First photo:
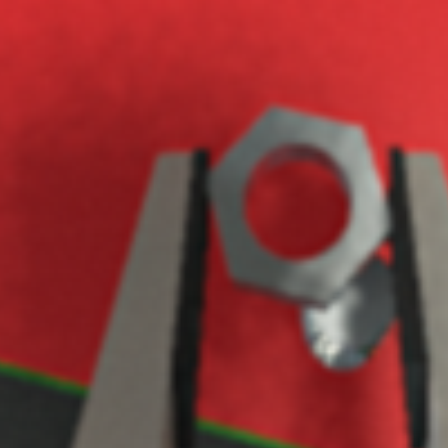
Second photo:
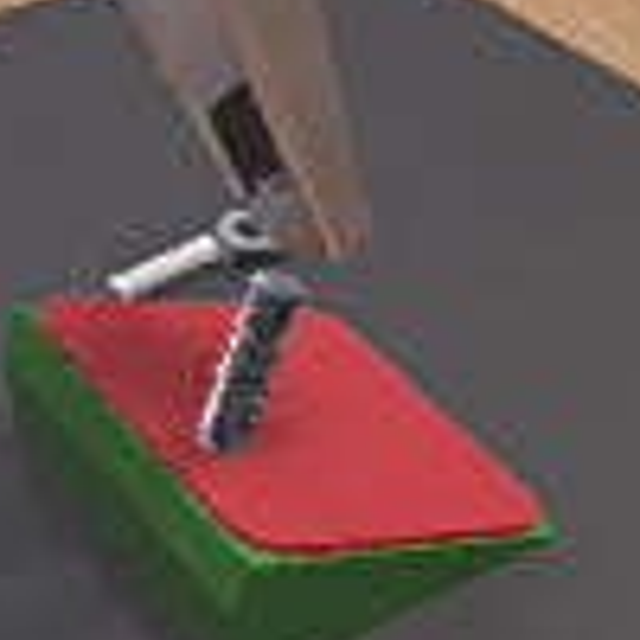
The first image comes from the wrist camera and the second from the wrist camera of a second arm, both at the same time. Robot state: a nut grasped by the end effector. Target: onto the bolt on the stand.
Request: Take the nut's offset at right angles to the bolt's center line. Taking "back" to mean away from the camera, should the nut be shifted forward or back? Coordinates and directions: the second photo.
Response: forward
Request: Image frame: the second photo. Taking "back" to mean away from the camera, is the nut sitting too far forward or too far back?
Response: too far back
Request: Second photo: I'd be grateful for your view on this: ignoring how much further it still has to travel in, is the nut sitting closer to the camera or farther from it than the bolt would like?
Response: farther
